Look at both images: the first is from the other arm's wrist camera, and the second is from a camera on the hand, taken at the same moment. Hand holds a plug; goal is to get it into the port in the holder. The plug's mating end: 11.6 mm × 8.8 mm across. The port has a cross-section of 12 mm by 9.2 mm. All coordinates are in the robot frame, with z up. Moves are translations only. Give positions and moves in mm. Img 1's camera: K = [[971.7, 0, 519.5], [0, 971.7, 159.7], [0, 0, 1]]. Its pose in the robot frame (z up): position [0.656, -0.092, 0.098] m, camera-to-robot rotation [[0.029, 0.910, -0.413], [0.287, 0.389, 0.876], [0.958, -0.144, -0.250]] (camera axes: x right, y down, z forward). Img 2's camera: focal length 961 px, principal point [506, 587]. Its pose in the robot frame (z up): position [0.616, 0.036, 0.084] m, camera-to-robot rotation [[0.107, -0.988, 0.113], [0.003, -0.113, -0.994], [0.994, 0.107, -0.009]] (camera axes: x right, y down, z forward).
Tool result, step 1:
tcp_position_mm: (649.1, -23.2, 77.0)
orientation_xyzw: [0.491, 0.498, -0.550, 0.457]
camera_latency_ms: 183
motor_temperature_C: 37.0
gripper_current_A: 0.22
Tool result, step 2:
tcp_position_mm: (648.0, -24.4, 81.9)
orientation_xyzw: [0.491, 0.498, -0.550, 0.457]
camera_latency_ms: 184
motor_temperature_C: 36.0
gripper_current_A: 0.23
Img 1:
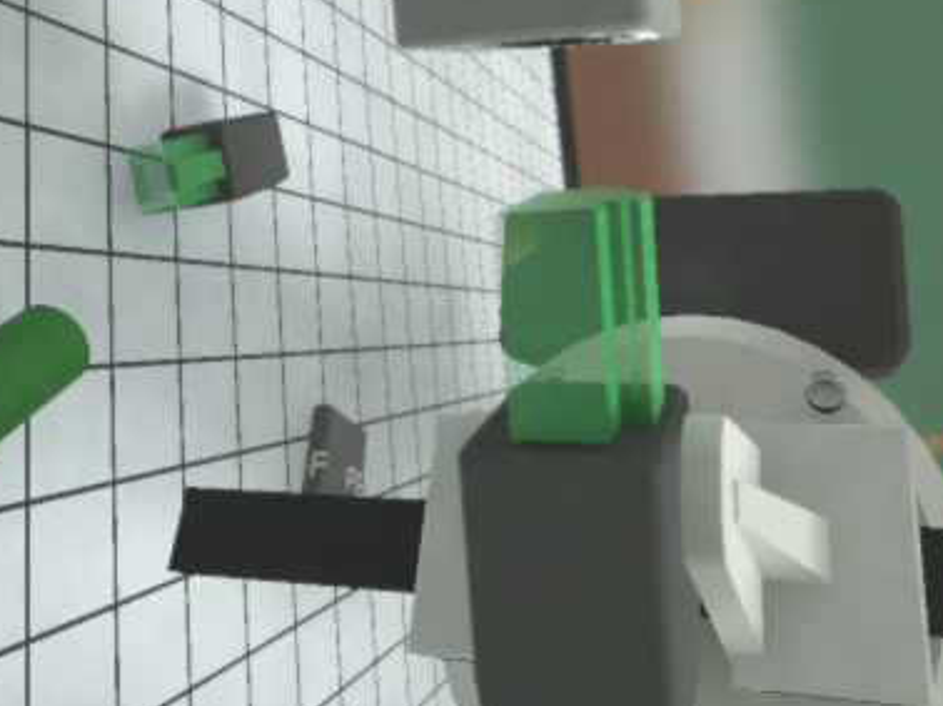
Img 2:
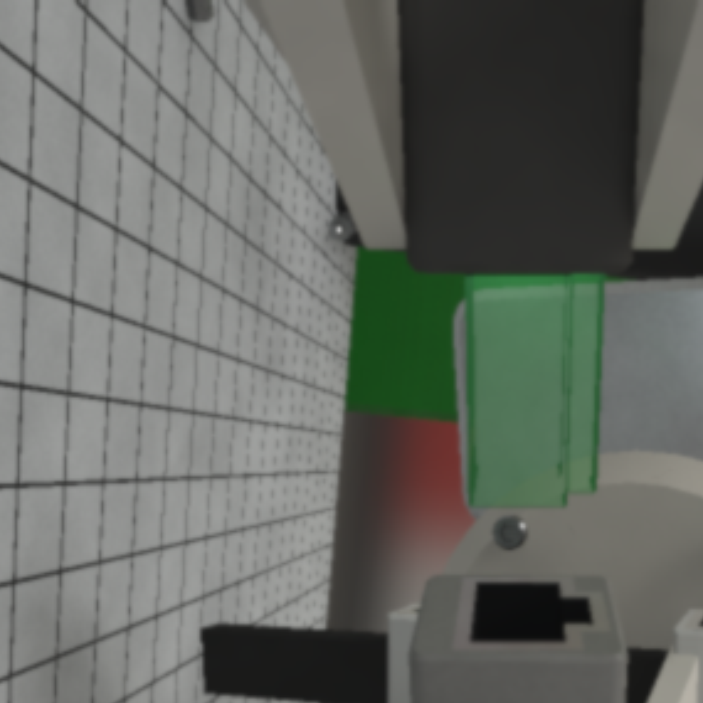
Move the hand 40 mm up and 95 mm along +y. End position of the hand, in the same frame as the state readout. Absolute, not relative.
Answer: (648.0, 70.6, 121.9)

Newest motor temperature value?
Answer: 36.0 C

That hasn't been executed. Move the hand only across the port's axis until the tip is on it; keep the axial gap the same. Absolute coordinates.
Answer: (648.8, -25.9, 81.9)
